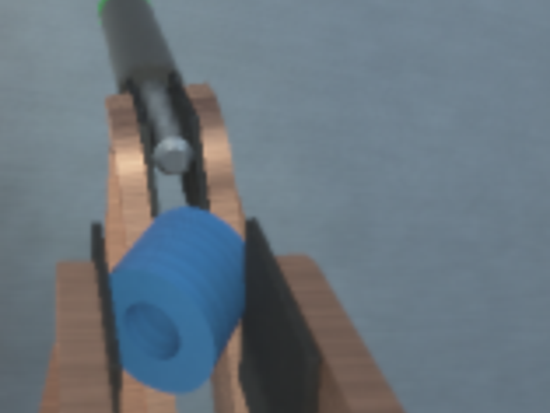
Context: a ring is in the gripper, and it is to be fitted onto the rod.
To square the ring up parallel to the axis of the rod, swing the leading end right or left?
left
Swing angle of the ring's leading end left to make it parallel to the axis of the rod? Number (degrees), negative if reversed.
+31.2
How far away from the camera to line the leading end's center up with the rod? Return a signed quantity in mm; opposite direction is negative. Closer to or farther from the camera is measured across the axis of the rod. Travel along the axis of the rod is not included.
-3
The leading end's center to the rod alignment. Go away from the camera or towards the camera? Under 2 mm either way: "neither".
towards
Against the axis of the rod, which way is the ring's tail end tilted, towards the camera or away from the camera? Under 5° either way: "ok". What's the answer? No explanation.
towards
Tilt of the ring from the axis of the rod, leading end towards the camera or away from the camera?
away
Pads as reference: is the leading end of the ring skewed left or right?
right
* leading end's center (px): [200, 261]
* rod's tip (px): [174, 160]
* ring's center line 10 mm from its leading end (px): [168, 307]
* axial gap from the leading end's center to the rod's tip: 19 mm
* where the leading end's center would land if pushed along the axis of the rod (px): [175, 182]
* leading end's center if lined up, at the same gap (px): [200, 236]
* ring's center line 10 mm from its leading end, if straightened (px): [218, 316]
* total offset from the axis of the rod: 3 mm
